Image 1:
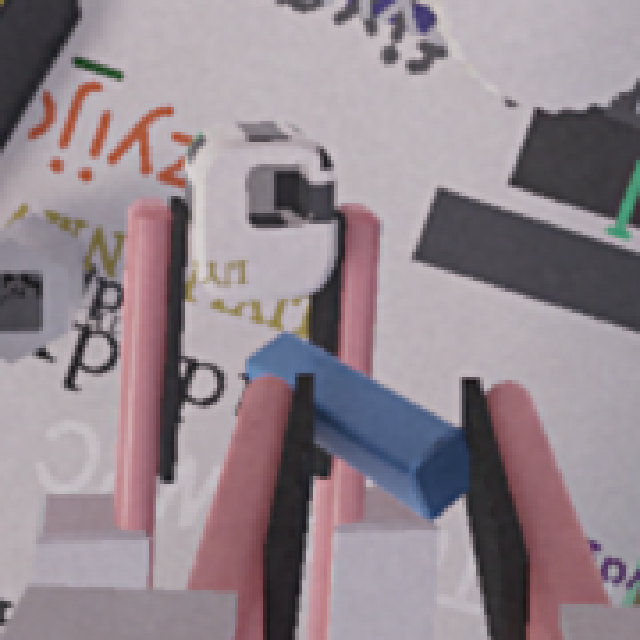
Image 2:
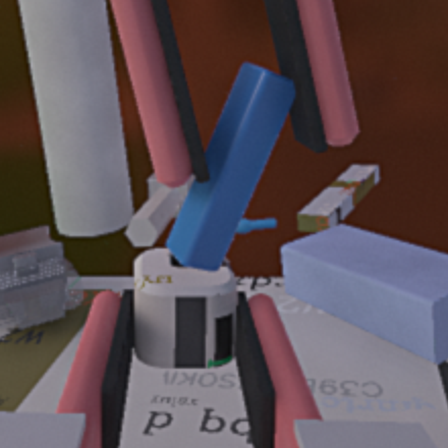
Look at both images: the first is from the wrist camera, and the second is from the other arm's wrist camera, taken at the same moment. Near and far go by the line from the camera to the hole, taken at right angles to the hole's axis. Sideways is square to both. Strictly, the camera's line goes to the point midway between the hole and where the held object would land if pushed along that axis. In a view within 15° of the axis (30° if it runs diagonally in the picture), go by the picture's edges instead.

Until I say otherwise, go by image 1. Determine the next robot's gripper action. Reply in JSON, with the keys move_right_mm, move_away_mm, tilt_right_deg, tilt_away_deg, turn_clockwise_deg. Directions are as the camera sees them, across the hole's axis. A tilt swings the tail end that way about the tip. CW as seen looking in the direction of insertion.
{"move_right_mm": 12.2, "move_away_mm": -17.8, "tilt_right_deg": -19, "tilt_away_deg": -11, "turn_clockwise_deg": 24}
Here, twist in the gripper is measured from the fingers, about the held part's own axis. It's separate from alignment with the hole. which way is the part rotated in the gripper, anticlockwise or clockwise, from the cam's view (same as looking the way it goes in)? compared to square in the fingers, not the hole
anticlockwise
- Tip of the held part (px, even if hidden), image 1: (274, 367)
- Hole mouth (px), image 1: (279, 195)
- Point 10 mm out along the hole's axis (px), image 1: (291, 211)
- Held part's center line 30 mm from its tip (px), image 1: (414, 455)
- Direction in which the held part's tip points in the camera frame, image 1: [-0.54, -0.09, 0.84]
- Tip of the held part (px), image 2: (190, 259)
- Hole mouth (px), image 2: (190, 259)
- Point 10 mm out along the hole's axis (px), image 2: (191, 213)
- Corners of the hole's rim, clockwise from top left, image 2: (167, 251), (209, 251), (215, 267), (170, 267)
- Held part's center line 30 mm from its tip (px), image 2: (259, 102)
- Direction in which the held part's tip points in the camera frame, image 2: [-0.38, 0.92, 0.13]
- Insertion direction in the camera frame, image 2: [-0.01, 0.99, 0.14]
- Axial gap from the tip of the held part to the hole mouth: 8.1 mm
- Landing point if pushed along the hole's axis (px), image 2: (190, 303)
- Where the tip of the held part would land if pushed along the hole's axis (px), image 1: (265, 346)
